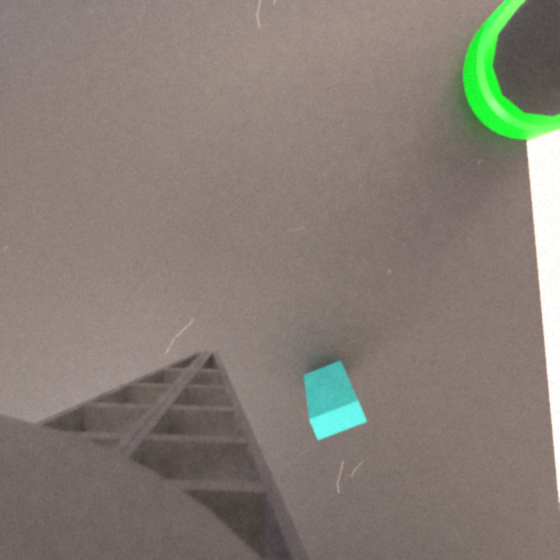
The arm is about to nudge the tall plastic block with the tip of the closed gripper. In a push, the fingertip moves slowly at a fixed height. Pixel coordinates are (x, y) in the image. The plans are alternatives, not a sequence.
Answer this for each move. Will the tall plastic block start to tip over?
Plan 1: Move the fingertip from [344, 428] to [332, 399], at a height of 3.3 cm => Yes
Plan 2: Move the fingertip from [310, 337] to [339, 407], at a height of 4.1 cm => Yes
